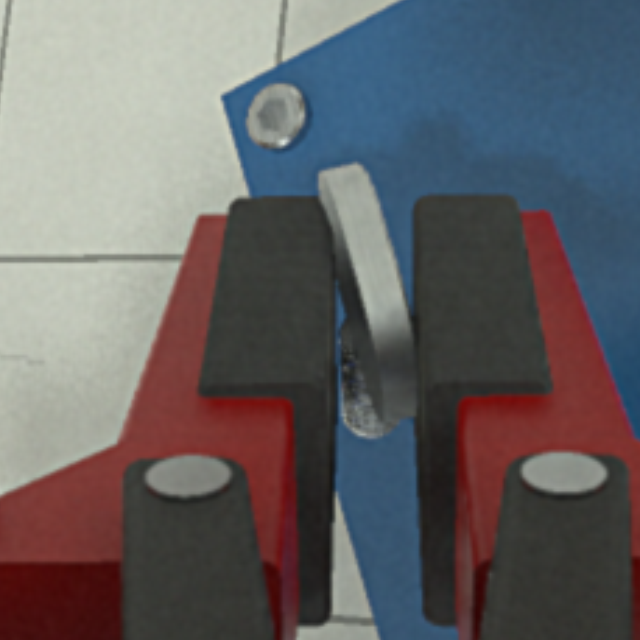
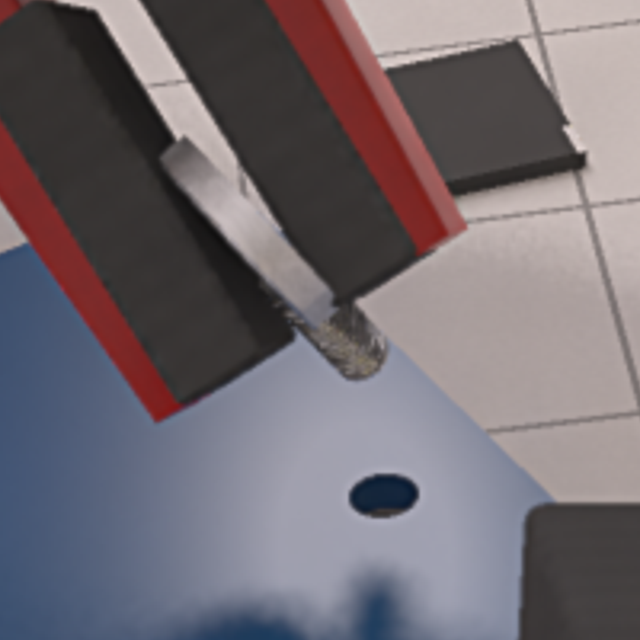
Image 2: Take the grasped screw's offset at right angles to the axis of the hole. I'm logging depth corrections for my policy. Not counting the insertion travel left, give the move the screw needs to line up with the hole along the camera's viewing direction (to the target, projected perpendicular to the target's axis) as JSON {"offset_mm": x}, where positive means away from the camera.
{"offset_mm": -3.1}

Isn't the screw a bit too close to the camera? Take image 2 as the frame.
No

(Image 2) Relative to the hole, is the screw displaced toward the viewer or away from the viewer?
Away from the viewer

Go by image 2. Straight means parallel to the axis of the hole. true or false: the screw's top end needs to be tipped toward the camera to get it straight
false

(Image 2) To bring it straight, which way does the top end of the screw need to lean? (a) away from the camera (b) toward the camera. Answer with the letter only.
a

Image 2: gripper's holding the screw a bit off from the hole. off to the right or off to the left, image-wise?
to the left

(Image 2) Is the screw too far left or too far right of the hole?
left

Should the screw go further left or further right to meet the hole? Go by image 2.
right

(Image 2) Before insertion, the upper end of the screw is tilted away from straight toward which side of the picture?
Left

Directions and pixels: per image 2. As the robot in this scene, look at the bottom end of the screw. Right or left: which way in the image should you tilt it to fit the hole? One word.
left

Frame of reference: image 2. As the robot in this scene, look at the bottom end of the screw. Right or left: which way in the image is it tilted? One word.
right
